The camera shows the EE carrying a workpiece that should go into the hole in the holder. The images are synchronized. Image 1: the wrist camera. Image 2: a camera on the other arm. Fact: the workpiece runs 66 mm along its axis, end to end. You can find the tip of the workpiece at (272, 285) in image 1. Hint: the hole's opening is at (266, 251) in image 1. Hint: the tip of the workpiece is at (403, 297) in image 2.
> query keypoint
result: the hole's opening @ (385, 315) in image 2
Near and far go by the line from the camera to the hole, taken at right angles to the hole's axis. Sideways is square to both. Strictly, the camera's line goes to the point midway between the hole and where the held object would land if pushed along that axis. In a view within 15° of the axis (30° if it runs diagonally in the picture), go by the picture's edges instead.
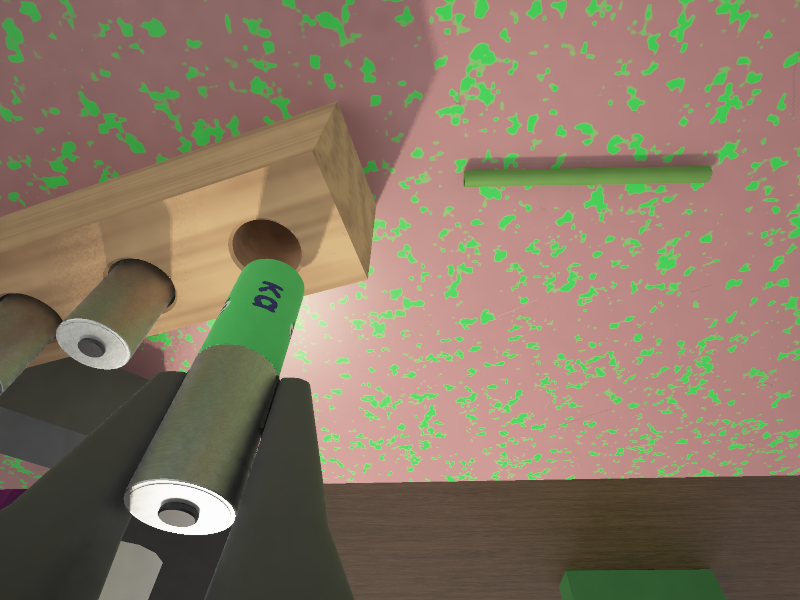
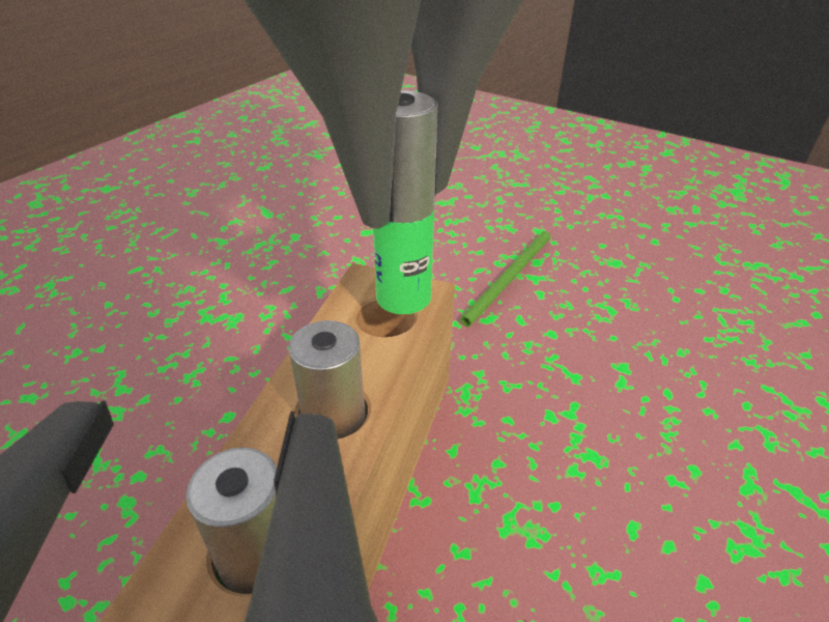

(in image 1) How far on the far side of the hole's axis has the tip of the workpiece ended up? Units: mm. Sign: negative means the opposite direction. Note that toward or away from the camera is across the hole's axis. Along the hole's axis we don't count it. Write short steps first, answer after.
Image 1: tip at (272, 285), hole at (266, 251)
Image 2: tip at (403, 297), hole at (385, 315)
Let g be the gap along the axis, d the offset away from image 1's camera, and s the offset to the right in image 1
s ≈ 5.3 mm
In image 1 it looks 7.9 mm out along the axis: 0.57 g + 0.82 d - 0.03 s = 7.9
In image 2 it looks 5.9 mm out along the axis: 0.76 g - 0.6 d + 0.25 s = 5.9
Solving: g = 8.9 mm, d = 3.6 mm
=> 3.6
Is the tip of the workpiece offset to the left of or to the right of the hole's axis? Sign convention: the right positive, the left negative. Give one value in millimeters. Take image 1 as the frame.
5.3
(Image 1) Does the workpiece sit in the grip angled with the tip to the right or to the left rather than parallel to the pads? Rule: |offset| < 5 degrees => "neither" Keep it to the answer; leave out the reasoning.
neither
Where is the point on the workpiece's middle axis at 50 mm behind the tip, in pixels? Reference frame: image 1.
(211, 434)
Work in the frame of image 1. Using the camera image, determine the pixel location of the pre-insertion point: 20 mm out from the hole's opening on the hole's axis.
(247, 292)
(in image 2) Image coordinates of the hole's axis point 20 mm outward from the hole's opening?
(384, 268)
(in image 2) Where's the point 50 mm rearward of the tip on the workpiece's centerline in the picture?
(402, 156)
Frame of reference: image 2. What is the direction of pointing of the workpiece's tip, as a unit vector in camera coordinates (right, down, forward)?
[-0.01, 0.76, 0.65]
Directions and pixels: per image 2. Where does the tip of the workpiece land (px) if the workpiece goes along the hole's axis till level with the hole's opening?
(403, 317)
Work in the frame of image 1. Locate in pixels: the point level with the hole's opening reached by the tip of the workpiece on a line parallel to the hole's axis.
(279, 268)
